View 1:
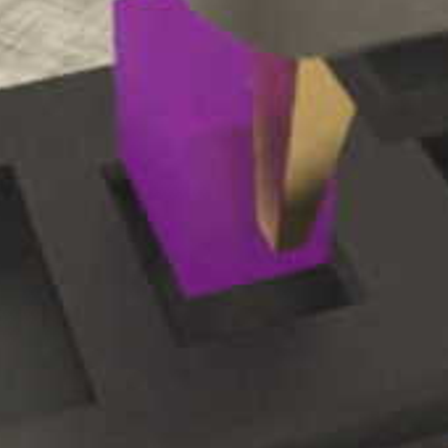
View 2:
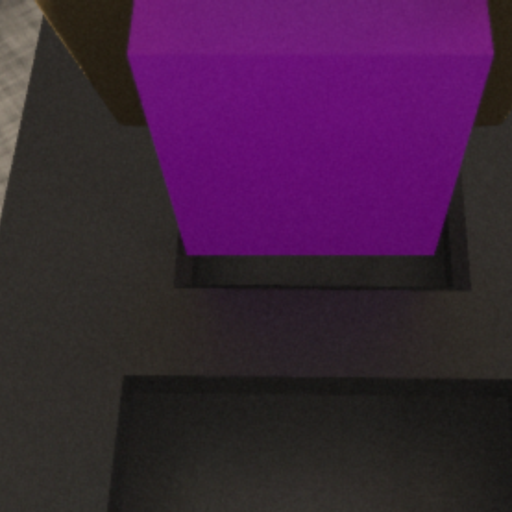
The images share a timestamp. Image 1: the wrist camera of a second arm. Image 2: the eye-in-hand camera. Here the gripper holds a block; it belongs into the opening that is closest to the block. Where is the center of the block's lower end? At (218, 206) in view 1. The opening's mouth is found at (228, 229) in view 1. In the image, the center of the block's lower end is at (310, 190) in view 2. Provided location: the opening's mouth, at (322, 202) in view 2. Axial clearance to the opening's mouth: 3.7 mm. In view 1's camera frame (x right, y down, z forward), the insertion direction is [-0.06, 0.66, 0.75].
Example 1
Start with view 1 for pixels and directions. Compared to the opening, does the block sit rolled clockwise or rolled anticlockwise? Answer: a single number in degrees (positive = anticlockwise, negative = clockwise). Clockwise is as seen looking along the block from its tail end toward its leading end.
+1

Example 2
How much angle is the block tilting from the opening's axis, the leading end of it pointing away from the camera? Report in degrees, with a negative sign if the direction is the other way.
0

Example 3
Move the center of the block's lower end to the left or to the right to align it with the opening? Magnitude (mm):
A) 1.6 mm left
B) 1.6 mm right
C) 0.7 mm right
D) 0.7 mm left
B

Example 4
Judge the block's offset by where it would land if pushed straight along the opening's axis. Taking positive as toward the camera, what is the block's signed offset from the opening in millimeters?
-1.3 mm

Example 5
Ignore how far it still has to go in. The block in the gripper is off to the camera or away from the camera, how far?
Away from the camera, 1.3 mm.
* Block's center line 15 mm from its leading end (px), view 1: (219, 129)
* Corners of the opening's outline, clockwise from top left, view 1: (114, 171), (264, 138), (353, 293), (187, 336)
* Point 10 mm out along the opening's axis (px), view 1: (229, 180)
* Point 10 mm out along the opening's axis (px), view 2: (324, 149)
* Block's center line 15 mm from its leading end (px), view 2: (310, 99)
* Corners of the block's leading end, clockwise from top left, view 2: (196, 130), (424, 130), (433, 255), (187, 255)
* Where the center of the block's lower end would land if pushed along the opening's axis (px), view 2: (310, 208)
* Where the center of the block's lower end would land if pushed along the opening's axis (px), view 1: (218, 223)

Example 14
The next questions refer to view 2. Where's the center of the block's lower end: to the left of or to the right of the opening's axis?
Left

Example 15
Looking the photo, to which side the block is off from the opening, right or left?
Left
